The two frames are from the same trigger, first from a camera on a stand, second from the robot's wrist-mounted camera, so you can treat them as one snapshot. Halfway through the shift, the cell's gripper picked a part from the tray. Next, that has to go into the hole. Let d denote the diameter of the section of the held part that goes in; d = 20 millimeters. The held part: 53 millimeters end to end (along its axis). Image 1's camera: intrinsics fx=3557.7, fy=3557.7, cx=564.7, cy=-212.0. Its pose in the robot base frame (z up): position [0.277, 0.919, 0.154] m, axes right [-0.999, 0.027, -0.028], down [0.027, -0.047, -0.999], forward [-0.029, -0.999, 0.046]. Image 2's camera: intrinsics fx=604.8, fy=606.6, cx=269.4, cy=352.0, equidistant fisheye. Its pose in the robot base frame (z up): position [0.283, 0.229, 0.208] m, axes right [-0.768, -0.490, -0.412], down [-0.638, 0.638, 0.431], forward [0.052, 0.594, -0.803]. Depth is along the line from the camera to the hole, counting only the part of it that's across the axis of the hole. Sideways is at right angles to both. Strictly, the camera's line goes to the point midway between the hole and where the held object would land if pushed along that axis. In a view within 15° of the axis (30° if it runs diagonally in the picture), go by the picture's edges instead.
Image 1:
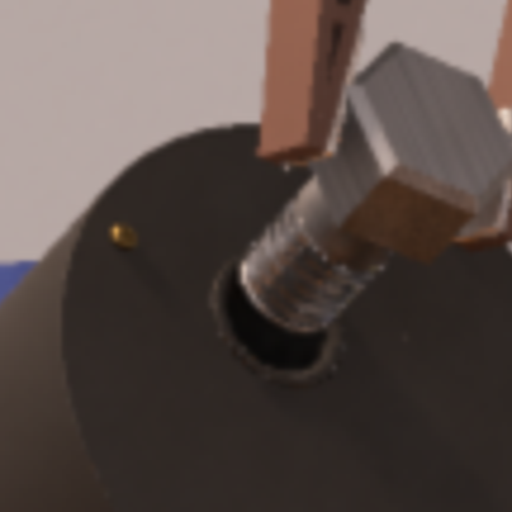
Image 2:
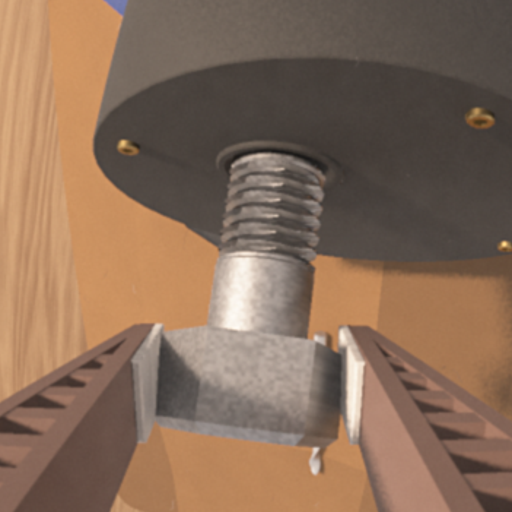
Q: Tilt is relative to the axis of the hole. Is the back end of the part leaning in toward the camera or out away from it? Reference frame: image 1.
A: away

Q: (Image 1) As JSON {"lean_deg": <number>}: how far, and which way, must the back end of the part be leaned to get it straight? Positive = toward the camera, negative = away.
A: {"lean_deg": 2}

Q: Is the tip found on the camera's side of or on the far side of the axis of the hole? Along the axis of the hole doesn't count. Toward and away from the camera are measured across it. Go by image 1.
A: far side

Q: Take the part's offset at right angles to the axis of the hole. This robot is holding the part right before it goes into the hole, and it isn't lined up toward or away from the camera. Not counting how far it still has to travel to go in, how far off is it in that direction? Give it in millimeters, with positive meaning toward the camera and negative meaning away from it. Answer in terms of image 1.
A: -4.0 mm

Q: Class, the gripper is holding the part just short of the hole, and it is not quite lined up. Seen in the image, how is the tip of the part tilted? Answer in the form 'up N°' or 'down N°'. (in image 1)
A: down 2°

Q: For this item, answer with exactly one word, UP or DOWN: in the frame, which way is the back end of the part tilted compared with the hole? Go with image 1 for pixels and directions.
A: UP

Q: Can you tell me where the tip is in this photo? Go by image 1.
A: [286, 288]

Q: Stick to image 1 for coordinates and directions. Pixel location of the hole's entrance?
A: [281, 317]

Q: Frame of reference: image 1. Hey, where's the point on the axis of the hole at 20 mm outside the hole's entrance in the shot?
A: [338, 260]

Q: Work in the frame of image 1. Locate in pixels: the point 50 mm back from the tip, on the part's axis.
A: [430, 130]

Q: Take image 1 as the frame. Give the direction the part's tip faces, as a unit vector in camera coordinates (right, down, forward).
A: [-0.54, 0.62, 0.57]

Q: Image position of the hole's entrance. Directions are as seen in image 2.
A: [279, 173]

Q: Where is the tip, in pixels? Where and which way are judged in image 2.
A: [278, 173]

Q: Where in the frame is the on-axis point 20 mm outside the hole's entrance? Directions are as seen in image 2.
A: [268, 263]

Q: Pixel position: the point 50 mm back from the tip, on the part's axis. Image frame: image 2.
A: [245, 420]

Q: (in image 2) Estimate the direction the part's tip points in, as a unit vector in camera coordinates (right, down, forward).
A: [0.13, -0.98, 0.13]

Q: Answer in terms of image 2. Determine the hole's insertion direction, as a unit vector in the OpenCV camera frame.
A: [0.12, -0.99, 0.08]

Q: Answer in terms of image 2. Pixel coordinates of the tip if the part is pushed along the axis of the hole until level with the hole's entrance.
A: [279, 164]

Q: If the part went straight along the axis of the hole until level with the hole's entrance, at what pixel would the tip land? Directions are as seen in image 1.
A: [281, 293]
